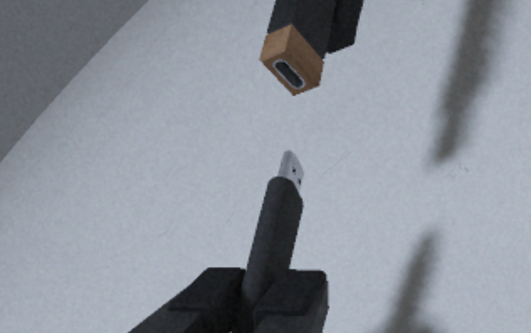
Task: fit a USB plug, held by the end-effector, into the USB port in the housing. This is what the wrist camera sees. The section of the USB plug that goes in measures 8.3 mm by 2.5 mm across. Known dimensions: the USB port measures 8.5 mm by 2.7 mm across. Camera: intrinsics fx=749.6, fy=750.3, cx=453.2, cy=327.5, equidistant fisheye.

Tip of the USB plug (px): [294, 162]
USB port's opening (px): [289, 74]
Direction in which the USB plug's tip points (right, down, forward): [0.10, -0.91, 0.39]
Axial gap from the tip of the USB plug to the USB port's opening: 21.3 mm
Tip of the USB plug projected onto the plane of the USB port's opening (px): [309, 84]

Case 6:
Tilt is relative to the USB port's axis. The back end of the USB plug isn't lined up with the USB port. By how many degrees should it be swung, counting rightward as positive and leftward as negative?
+3°

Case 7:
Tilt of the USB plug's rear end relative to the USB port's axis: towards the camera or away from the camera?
Away

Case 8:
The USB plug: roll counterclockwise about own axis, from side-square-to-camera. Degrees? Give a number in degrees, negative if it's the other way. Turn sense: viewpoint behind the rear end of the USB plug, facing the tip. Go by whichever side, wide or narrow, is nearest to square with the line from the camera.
25

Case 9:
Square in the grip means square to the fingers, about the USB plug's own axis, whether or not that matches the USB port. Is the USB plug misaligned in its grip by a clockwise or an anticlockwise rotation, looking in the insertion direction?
Anticlockwise

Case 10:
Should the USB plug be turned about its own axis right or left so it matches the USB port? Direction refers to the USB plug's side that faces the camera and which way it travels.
Left

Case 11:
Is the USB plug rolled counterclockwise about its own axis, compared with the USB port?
No

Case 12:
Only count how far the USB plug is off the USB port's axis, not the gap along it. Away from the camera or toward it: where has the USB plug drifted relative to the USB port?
Away from it

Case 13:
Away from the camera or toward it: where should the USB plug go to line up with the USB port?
Toward it

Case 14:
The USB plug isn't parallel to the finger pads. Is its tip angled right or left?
Right
